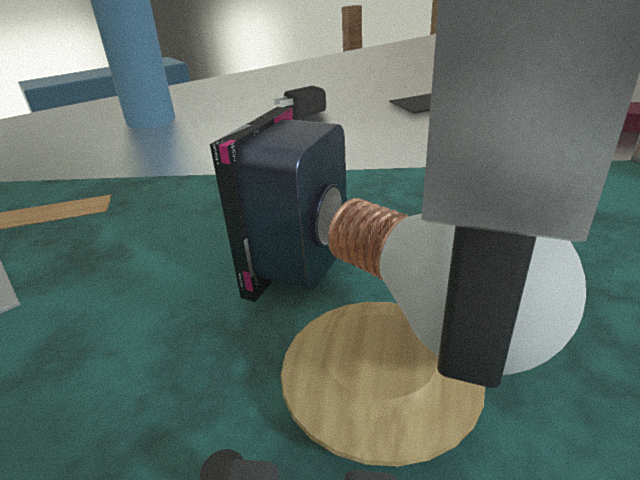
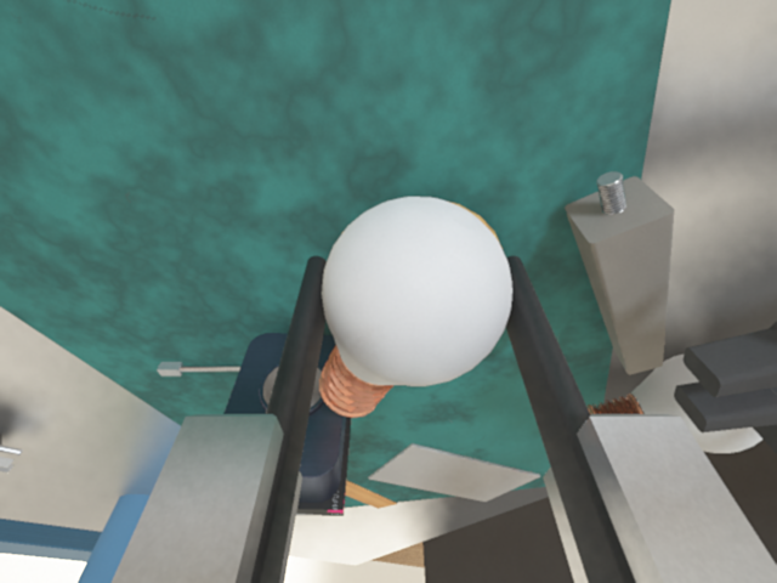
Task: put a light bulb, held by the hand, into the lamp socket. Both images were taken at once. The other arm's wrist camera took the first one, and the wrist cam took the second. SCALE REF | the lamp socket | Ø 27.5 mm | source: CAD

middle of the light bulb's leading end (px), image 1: (348, 227)
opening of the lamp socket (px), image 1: (330, 216)
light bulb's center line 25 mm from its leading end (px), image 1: (399, 249)
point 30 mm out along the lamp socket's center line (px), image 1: (391, 227)
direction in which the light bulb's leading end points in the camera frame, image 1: [-0.71, -0.33, 0.62]
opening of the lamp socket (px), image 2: (294, 385)
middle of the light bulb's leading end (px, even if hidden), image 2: (349, 387)
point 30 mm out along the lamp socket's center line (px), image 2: (286, 344)
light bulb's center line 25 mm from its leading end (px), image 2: (372, 353)
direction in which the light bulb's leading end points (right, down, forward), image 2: [-0.41, 0.66, 0.63]
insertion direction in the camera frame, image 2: [-0.08, 0.73, 0.68]
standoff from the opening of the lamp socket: 20.0 mm
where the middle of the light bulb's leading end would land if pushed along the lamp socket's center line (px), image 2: (349, 412)
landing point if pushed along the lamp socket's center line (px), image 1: (303, 219)
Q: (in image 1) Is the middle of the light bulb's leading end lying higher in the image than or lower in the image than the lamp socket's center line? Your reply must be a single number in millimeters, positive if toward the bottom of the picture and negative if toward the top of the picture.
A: +3.6
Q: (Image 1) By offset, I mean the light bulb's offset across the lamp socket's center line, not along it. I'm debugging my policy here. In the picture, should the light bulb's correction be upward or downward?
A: Upward
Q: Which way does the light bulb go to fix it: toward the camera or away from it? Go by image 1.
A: Away from the camera, 28.5 mm.
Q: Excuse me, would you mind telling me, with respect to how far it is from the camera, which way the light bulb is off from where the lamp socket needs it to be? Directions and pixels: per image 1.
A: Too near the camera
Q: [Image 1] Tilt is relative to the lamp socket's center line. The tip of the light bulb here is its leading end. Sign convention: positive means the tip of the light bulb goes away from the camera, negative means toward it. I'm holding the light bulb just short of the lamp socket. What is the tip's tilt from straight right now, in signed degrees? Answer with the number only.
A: 17
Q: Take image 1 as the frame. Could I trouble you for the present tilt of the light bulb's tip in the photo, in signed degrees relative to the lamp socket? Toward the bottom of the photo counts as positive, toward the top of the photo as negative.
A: -10°
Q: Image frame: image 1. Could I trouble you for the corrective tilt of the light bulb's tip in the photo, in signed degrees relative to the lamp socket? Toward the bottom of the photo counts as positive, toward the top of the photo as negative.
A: +10°
